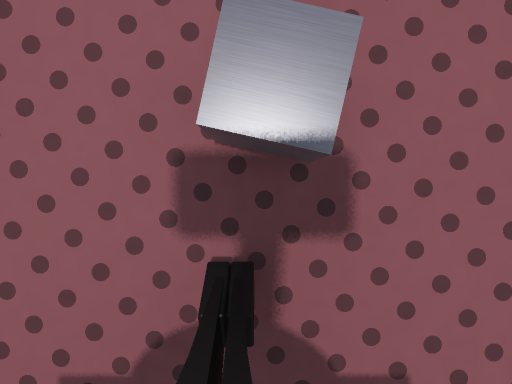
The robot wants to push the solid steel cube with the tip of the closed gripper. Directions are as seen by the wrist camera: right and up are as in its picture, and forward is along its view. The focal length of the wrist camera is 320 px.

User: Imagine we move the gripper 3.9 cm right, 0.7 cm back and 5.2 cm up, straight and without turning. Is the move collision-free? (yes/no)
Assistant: no

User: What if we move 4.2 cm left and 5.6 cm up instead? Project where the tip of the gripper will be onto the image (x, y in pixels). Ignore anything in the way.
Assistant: (114, 119)

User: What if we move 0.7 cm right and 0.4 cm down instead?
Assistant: (252, 287)
